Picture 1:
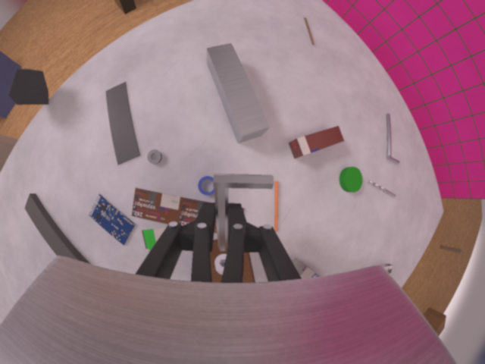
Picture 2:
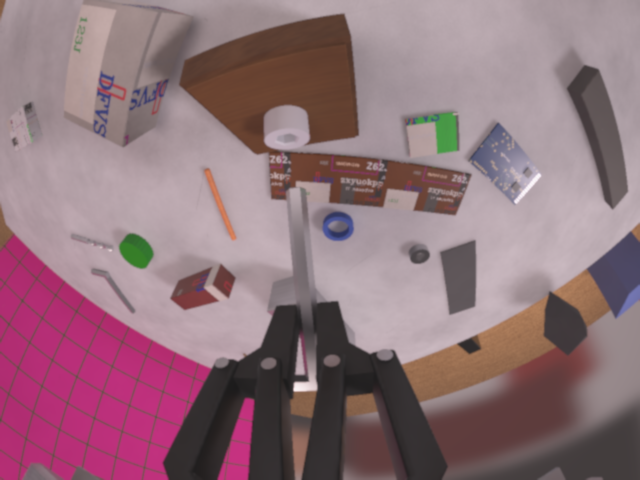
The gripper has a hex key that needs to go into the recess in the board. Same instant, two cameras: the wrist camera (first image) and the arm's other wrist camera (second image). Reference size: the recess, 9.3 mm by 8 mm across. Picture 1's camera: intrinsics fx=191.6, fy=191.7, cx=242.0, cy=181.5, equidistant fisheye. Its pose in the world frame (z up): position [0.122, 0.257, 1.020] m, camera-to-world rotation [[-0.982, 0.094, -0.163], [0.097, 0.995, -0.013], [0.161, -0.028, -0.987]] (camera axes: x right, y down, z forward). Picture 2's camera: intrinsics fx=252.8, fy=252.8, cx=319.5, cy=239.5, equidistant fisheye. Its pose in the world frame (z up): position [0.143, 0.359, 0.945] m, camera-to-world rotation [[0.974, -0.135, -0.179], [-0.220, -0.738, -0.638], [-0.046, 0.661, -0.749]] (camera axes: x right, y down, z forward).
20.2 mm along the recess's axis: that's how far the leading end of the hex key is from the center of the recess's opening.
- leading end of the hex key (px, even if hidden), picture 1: (222,247)
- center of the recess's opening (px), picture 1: (224,262)
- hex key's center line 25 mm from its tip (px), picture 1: (222,233)
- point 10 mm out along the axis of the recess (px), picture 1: (224,258)
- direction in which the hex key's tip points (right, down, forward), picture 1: [-0.07, 0.72, 0.69]
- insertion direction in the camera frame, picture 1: [-0.07, 0.72, 0.69]
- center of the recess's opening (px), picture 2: (287,139)
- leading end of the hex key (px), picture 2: (295,189)
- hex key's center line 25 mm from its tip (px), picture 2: (301,249)
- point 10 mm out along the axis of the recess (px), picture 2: (288,161)
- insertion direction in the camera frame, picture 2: [-0.10, -0.99, 0.08]
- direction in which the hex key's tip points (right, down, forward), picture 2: [-0.10, -0.99, 0.08]
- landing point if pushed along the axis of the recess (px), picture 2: (292,146)
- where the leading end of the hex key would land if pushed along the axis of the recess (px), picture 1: (223,256)
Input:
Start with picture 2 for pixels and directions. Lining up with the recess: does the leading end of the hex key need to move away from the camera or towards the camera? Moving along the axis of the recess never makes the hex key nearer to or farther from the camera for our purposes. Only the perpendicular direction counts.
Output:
towards
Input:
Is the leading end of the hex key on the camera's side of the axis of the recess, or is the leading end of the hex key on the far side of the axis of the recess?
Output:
far side
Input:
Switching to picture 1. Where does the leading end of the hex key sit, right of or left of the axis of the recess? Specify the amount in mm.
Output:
1.0 mm left
